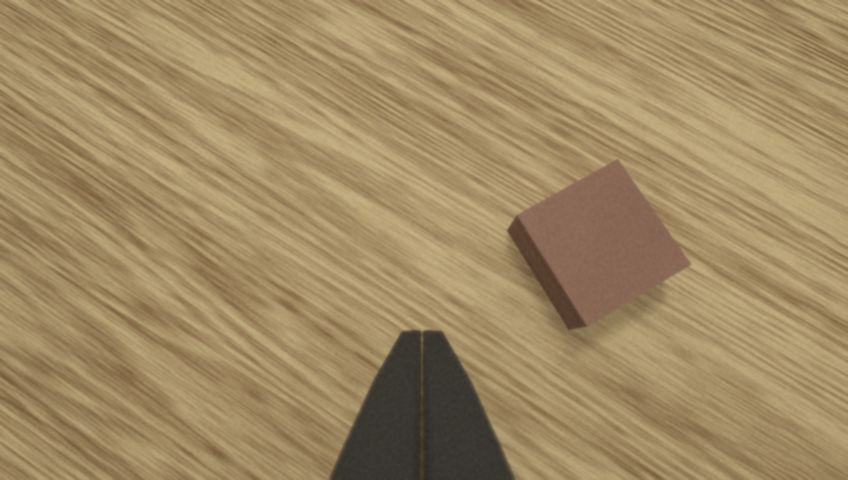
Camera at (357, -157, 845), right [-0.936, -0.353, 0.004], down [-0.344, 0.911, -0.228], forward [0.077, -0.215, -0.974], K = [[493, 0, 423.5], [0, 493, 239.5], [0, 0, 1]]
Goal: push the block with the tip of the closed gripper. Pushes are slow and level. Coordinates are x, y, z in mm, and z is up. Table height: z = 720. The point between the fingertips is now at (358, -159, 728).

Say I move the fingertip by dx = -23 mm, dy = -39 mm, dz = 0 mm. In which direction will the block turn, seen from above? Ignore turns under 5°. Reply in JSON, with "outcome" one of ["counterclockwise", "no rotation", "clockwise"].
{"outcome": "clockwise"}
